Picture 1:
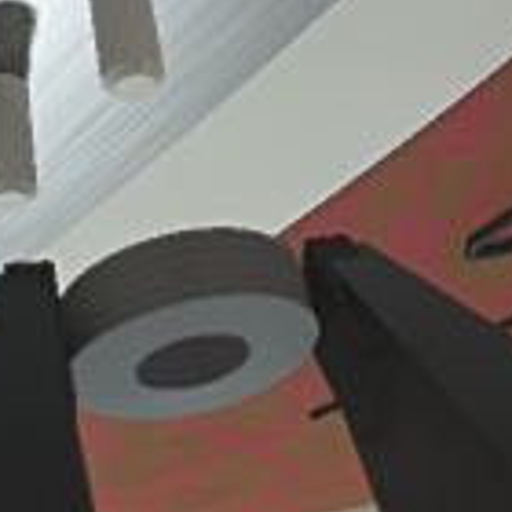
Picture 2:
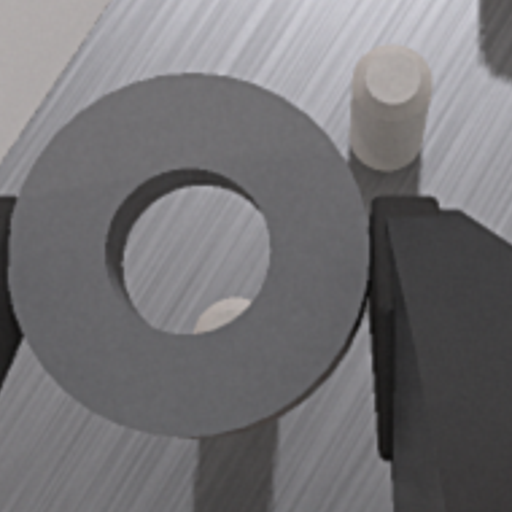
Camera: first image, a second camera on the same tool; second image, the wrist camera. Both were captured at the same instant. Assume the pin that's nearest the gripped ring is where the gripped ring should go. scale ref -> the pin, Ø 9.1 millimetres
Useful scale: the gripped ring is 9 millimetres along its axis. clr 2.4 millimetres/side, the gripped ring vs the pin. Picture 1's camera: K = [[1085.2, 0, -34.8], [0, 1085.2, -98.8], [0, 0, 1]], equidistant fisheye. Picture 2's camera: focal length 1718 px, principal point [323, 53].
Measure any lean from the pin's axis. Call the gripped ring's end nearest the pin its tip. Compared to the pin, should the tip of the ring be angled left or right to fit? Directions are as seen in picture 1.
Right.
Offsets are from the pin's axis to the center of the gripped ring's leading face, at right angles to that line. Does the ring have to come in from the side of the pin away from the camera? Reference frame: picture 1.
Yes
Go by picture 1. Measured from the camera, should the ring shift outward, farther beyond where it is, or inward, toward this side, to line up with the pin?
Inward
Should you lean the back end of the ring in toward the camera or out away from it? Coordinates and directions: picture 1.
away
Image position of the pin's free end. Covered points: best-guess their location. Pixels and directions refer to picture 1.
[134, 88]
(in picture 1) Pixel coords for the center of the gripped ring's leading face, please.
[177, 297]
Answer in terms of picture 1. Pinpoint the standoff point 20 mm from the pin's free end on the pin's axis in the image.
[154, 215]
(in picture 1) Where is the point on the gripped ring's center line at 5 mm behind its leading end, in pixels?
[186, 332]
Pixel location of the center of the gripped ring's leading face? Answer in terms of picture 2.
[200, 263]
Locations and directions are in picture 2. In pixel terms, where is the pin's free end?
[234, 337]
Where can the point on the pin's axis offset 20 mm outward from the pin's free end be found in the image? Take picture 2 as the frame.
[224, 299]
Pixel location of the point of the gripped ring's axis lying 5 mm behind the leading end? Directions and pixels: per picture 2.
[193, 256]
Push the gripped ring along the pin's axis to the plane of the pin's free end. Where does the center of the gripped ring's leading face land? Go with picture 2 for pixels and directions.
[220, 329]
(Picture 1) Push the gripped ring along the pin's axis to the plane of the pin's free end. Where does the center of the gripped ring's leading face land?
[144, 91]
